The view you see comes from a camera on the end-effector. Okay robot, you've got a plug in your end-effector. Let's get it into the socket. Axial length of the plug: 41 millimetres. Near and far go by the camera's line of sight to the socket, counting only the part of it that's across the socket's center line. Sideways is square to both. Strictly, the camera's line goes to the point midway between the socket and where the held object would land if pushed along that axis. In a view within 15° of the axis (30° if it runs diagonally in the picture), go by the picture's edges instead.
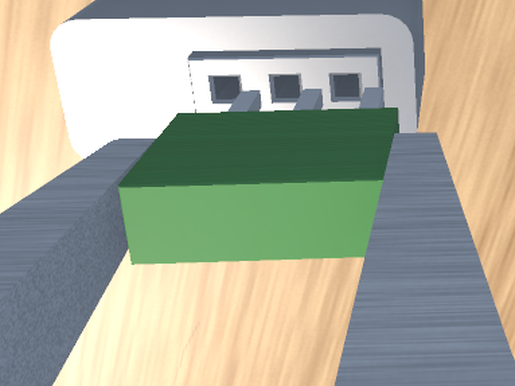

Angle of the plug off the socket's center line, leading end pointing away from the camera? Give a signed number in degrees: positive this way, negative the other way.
2
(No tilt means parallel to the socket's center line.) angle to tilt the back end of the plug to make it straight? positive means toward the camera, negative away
-2°
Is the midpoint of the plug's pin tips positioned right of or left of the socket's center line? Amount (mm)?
5.5 mm right
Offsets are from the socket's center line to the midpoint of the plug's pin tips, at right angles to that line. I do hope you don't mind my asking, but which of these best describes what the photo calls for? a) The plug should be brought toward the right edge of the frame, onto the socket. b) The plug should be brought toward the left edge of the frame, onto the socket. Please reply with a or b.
b
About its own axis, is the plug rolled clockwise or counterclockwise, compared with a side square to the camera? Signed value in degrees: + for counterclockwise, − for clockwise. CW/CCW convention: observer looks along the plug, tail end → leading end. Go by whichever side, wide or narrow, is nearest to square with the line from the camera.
26
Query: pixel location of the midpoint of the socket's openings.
(286, 88)
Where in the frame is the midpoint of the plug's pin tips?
(313, 97)
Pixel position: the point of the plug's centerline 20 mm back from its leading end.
(290, 148)
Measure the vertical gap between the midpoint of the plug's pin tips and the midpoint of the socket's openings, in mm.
3.7
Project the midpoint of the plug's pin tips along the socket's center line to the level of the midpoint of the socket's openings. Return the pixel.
(317, 88)
